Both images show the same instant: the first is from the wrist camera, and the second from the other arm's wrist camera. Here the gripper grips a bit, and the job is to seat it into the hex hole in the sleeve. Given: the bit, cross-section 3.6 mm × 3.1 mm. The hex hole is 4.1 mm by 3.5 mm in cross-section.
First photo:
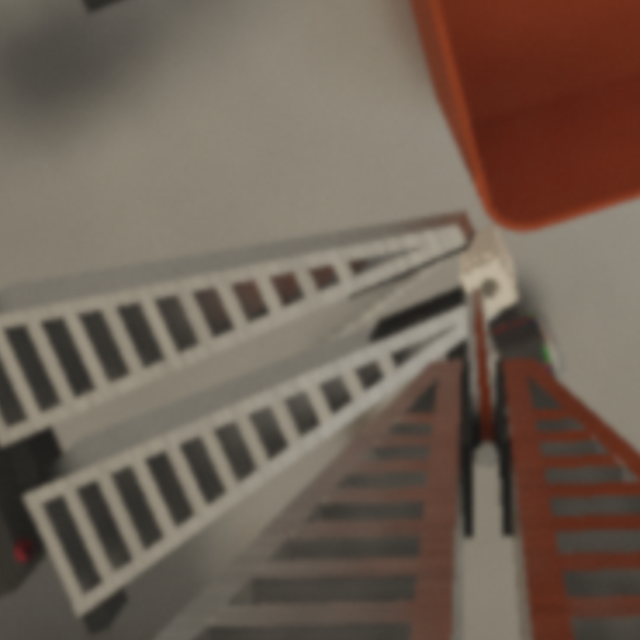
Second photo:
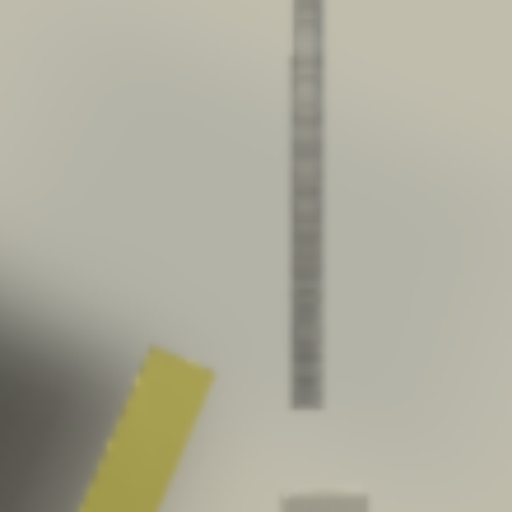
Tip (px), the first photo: (475, 296)
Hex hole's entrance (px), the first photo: (489, 288)
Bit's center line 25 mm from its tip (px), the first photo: (478, 337)
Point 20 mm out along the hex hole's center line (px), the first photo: (491, 318)
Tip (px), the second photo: (307, 410)
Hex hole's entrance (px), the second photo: (325, 490)
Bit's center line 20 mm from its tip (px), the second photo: (307, 224)
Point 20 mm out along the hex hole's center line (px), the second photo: (325, 303)
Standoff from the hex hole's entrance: 8.6 mm
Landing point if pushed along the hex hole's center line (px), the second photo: (307, 491)
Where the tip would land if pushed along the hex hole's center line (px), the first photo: (474, 283)
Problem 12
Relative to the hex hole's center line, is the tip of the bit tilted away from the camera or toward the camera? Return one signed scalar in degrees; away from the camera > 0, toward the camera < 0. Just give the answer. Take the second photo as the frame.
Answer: -0.6
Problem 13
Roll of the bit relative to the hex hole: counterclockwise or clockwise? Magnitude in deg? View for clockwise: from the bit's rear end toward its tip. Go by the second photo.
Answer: Hard to tell from this view: probably between 27.0 degrees clockwise and 17.0 degrees counterclockwise. A closer look or another angle would help.
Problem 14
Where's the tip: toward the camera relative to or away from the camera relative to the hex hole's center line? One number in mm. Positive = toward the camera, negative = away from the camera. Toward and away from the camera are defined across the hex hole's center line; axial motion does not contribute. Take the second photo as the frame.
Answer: 2.2
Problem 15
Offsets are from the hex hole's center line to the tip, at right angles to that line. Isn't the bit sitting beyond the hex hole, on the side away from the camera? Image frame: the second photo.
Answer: No
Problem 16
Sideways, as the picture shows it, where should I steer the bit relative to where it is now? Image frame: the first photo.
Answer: Further right
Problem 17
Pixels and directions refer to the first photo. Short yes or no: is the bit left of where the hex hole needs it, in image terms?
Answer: Yes
